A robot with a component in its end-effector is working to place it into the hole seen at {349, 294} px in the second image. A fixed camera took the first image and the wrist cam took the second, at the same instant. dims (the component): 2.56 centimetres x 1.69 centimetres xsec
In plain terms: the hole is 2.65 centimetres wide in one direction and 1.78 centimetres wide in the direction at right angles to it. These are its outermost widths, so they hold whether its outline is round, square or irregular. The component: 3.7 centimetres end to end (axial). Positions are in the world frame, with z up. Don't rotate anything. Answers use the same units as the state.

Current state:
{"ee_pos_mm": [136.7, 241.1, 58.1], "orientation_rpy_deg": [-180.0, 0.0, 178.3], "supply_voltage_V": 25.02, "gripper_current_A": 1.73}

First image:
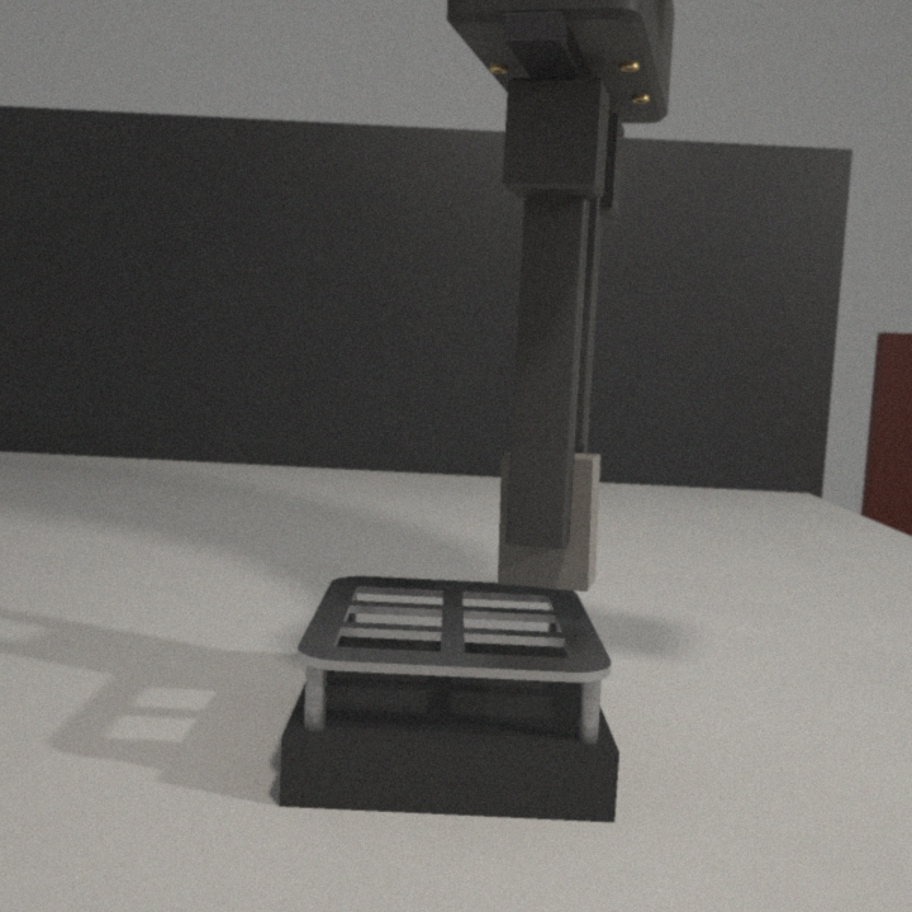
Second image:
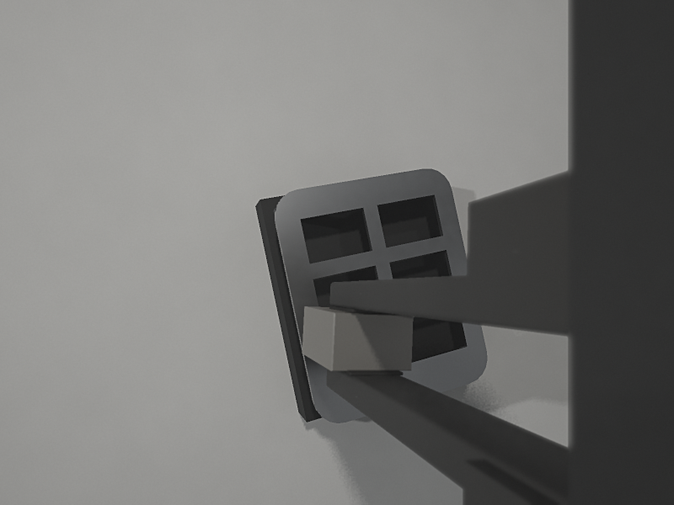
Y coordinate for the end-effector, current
241.1
